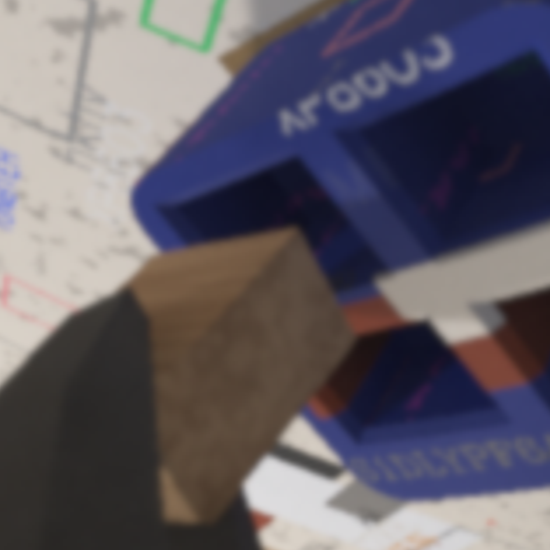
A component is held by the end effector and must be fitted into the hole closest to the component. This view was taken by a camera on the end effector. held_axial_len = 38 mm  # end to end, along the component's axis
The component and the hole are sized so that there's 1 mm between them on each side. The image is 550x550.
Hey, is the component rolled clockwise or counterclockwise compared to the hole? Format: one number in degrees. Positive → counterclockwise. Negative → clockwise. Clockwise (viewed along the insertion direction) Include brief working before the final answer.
Across its leading end, its midline runs from (227, 244) to (280, 336)
Matched to the hole, that would run from (222, 245) to (286, 335)
So it's rolled about 8° clockwise
Answer: -8
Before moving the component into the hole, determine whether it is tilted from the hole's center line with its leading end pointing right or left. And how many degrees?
Right, 3°
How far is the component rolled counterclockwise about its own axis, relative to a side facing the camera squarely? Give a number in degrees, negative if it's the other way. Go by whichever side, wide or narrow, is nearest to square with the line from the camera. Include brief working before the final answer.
Across its leading end, its midline runs from (227, 244) to (280, 336)
Square to the camera, that would run from (210, 253) to (298, 328)
So it's rolled about 29° clockwise
Answer: -29
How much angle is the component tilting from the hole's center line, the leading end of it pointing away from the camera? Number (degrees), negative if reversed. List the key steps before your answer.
If it were straight, the component would be seen about 56° from end-on
It's seen about 50° from end-on
Its tail end leans 56 - 50 = 6° toward the camera, so its leading end points away from the camera
Answer: +6
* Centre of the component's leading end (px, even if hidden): (254, 291)
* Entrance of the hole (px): (267, 240)
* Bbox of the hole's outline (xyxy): [167, 162, 377, 306]
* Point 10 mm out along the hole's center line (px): (232, 285)
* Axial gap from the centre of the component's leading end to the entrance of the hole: 8.9 mm
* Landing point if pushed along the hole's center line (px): (285, 251)
